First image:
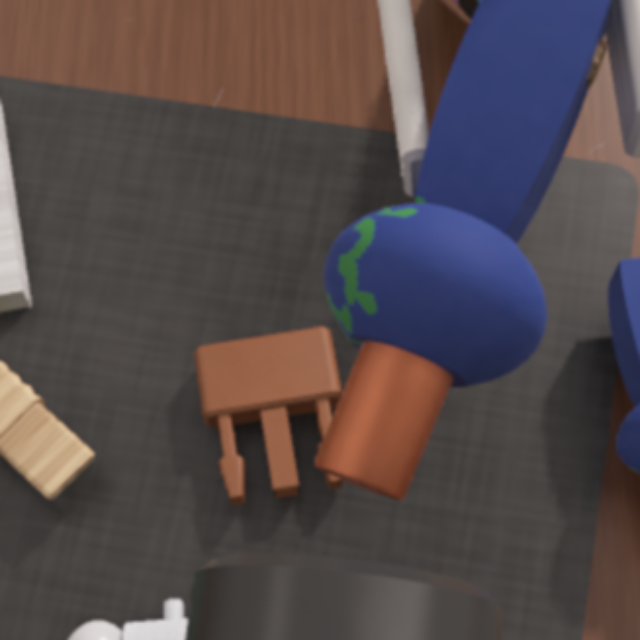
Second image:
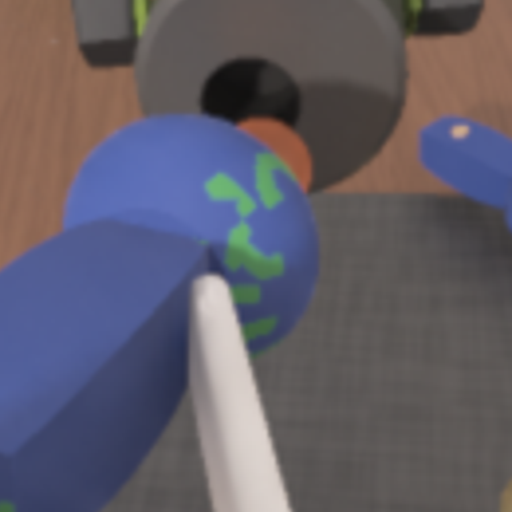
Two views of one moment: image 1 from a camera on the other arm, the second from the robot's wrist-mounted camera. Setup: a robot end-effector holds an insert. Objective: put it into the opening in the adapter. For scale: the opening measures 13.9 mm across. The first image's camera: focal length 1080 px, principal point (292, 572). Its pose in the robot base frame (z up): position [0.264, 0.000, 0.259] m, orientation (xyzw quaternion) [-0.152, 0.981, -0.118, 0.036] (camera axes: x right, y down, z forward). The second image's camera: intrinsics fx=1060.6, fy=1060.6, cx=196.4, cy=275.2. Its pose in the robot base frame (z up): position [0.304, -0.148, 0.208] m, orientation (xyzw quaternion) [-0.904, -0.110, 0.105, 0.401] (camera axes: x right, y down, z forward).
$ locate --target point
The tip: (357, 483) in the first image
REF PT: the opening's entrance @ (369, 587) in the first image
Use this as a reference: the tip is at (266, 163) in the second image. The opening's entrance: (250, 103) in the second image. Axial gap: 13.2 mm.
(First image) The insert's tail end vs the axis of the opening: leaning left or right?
right
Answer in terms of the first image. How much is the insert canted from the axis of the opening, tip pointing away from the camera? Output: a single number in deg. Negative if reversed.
10
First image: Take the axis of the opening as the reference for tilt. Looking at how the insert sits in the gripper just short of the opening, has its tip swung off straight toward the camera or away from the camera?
Its tip has swung 10° away from the camera.
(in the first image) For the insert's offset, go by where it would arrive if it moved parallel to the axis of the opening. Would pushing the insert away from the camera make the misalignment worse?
Yes
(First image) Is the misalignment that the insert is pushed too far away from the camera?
Yes
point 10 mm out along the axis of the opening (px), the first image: (378, 507)
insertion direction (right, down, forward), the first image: [-0.12, 0.98, -0.15]
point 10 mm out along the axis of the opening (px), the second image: (244, 140)
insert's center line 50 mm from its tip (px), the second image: (74, 363)
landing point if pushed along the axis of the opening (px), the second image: (272, 114)
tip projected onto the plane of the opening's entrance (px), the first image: (345, 586)
